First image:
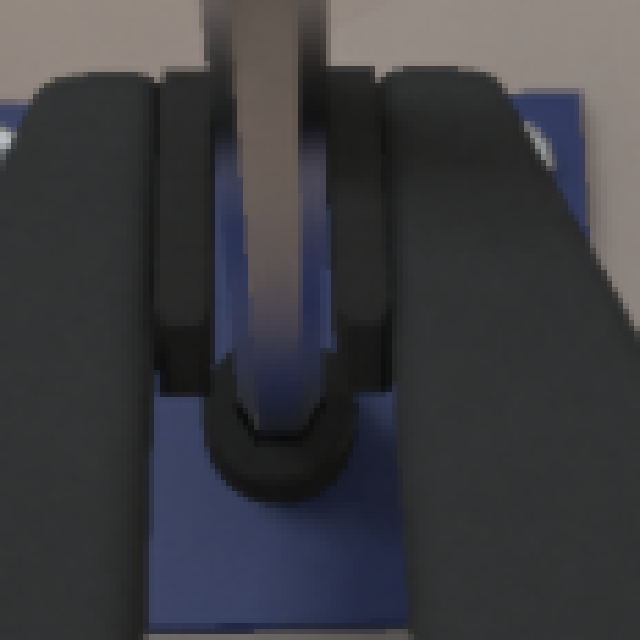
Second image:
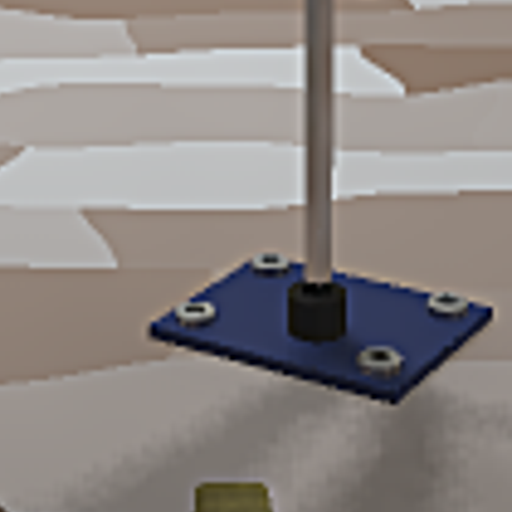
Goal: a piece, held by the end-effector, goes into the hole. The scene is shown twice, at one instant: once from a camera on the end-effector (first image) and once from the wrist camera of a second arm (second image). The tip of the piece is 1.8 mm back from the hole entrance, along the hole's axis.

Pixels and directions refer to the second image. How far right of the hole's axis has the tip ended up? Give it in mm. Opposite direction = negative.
0.0

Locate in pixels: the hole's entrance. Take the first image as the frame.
(279, 406)

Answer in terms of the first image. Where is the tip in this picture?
(279, 399)

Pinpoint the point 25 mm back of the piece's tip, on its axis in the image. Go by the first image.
(275, 283)

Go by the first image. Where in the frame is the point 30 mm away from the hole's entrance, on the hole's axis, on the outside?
(276, 265)

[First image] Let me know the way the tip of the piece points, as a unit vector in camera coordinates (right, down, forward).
[0.01, 0.46, 0.89]

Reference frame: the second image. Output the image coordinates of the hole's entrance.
(316, 289)

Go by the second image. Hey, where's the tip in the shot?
(317, 279)

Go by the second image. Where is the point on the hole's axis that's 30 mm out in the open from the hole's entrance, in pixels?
(319, 107)

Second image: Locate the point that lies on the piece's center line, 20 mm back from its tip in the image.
(318, 159)

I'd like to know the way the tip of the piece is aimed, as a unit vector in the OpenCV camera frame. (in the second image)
[0.04, 0.93, 0.37]

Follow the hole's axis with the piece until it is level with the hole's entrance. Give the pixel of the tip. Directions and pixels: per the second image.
(317, 289)

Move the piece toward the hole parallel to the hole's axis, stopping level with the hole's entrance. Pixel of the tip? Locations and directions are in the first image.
(280, 406)
